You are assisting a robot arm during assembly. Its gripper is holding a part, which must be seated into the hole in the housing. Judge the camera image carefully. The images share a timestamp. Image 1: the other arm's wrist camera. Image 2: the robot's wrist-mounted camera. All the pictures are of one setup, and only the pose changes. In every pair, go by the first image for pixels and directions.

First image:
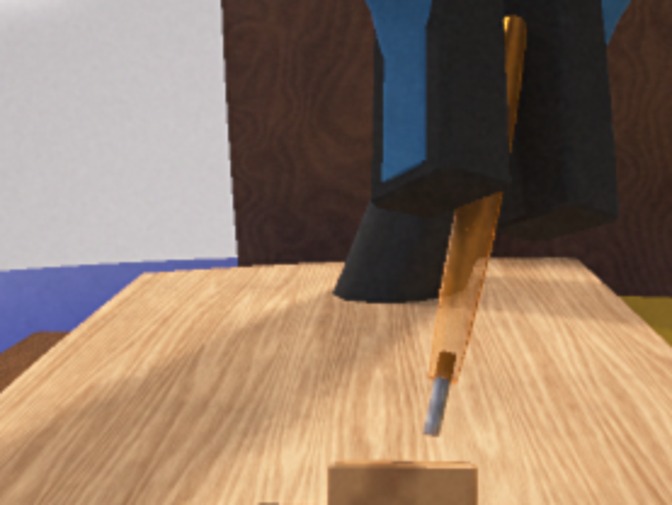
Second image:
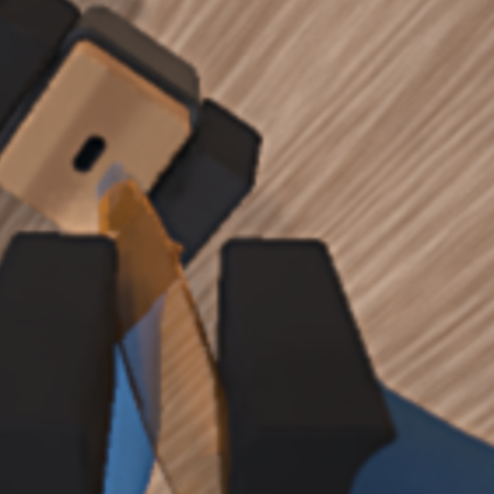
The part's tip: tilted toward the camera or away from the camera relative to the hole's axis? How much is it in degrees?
Toward, 1 degree
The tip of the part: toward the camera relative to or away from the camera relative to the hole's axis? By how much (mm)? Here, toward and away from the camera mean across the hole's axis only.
Toward, 0.1 mm
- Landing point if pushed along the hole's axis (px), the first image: (430, 462)

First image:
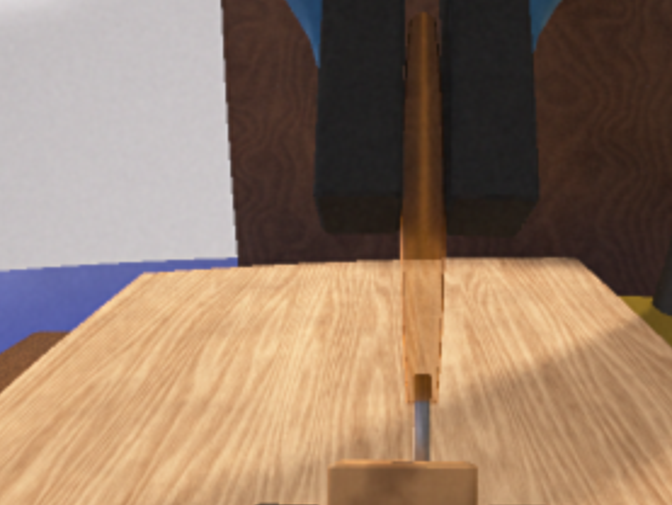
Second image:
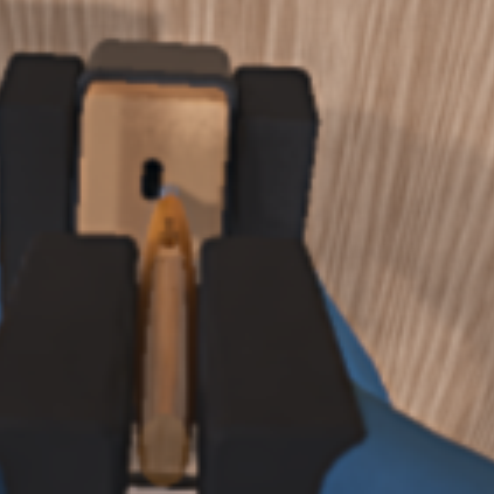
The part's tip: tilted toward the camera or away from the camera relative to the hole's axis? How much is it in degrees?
0 degrees
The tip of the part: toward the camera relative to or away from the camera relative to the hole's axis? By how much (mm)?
Toward, 2.3 mm
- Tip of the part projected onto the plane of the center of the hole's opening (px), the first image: (421, 462)

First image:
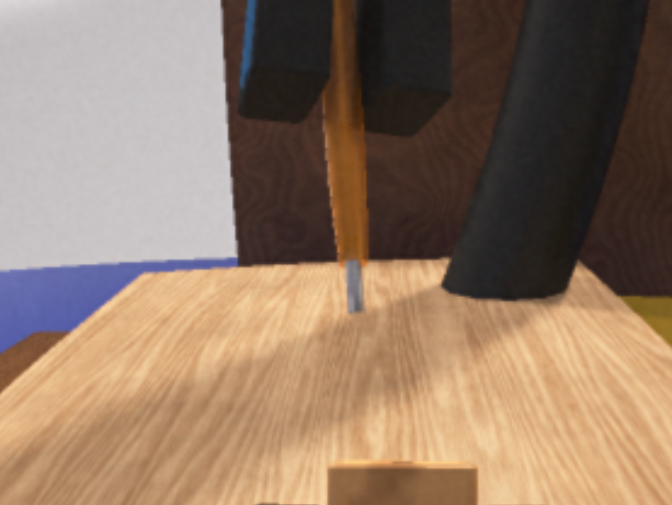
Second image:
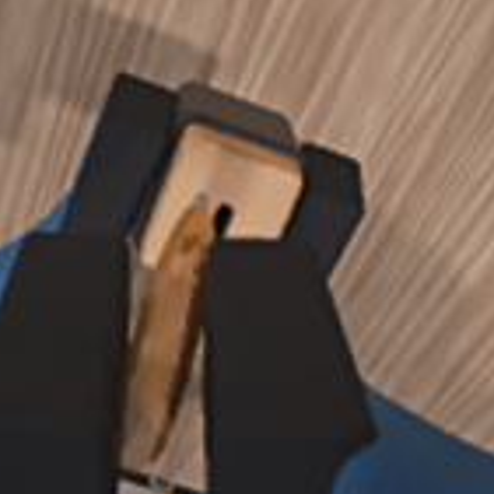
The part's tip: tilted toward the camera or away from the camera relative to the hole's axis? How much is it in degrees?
0 degrees
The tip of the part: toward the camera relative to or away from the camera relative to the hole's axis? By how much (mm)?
Away, 5.6 mm
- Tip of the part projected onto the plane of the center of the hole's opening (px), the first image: (355, 460)

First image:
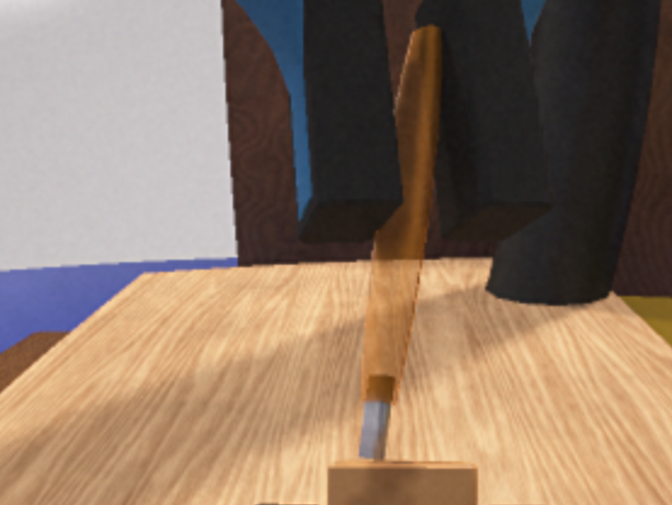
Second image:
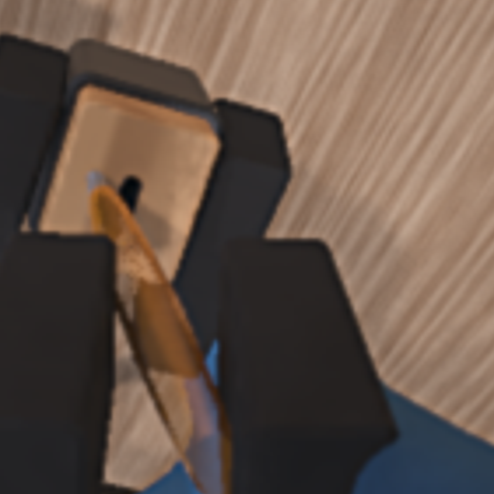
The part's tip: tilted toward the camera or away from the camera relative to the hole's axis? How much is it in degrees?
0 degrees
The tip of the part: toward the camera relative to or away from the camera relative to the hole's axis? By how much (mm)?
Away, 0.1 mm
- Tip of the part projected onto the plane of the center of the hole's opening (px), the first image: (371, 461)

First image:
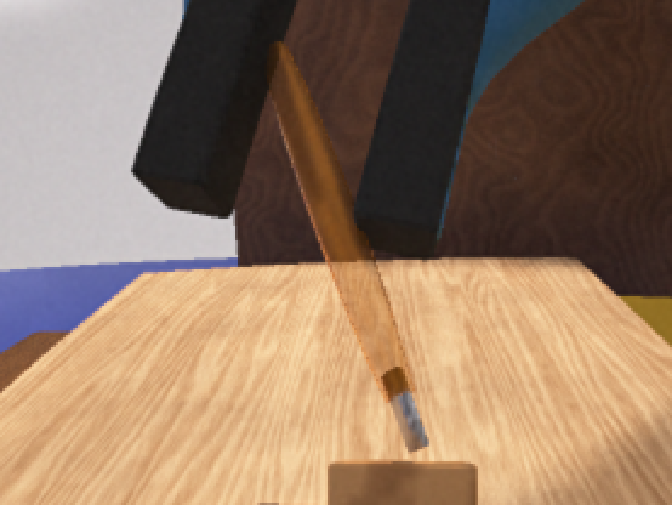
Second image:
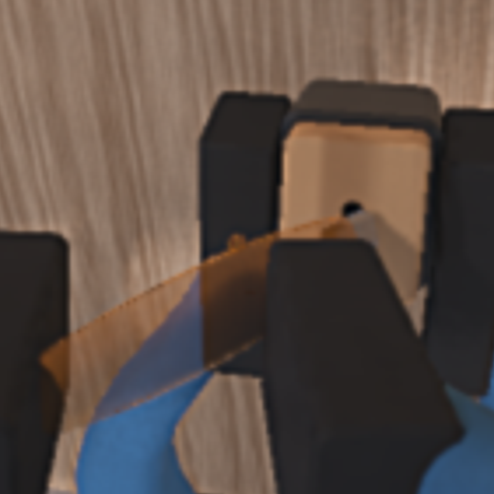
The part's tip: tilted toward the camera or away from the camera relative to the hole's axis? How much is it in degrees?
Toward, 2 degrees
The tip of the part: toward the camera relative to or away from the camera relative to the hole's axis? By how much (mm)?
Toward, 0.1 mm
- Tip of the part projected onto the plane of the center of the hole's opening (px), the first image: (419, 462)
